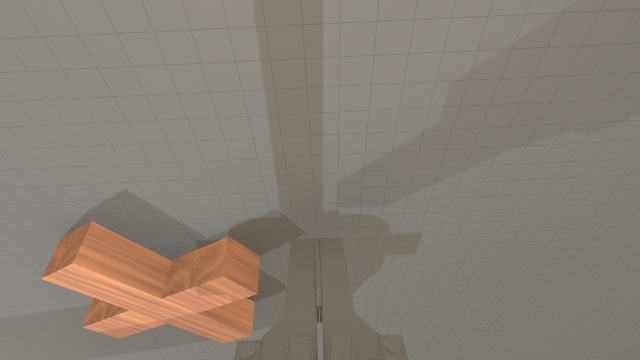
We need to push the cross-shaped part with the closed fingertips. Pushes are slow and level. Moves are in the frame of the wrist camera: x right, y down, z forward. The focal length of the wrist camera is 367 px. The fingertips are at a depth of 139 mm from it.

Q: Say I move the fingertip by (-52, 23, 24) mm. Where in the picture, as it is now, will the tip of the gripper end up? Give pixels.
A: (199, 291)

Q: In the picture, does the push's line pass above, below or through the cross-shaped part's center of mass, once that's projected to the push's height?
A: Through it

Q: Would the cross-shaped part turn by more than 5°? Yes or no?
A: No

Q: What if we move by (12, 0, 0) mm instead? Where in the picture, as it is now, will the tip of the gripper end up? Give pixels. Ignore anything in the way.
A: (348, 249)

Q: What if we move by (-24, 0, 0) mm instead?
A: (254, 249)
